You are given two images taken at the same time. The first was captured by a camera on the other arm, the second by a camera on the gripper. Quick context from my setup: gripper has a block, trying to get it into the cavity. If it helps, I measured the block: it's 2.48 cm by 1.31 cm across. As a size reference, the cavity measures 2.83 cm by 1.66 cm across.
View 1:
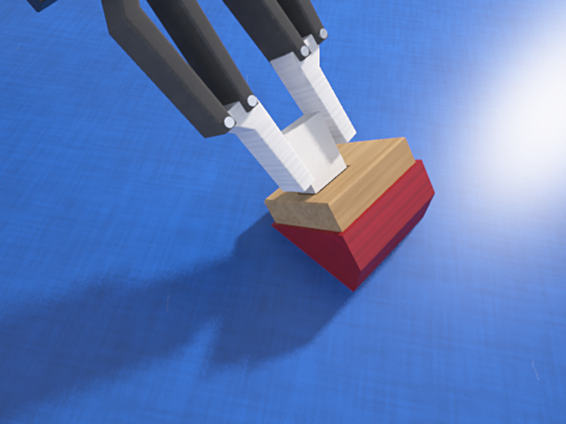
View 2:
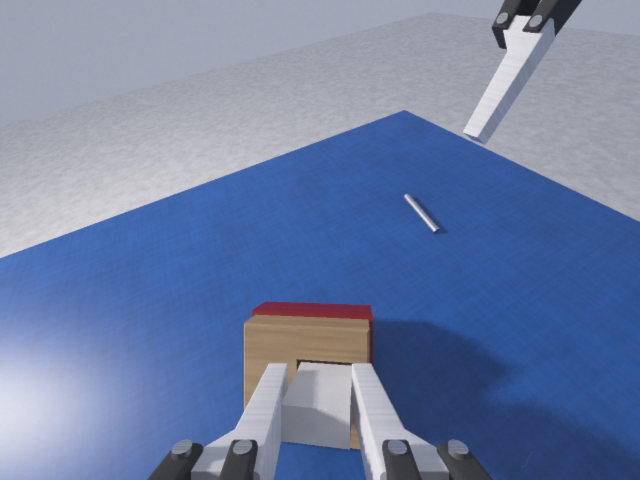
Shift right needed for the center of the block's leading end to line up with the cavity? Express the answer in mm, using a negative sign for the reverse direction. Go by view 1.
0.3
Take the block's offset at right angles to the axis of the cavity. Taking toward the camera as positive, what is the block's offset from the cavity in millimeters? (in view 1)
0.9 mm
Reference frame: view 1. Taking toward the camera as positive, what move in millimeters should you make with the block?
-0.9 mm
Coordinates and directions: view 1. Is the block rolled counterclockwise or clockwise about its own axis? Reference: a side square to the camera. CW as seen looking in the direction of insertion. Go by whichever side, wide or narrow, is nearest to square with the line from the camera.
Counterclockwise
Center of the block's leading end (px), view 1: (323, 180)
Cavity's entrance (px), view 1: (323, 179)
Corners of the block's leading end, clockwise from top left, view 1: (300, 192), (330, 167), (346, 167), (315, 193)
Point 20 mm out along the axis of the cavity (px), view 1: (307, 147)
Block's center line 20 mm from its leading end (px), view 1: (307, 147)
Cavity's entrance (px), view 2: (325, 378)
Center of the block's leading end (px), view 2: (326, 377)
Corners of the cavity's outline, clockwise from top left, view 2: (296, 359), (354, 363), (354, 398), (296, 393)
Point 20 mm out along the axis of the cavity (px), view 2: (318, 404)
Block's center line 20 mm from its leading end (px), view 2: (320, 403)
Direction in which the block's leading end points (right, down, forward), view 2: [0.15, 0.00, 0.99]
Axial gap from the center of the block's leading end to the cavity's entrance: 0.2 mm
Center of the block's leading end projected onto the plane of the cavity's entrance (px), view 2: (326, 377)
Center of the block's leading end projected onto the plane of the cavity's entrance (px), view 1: (323, 180)
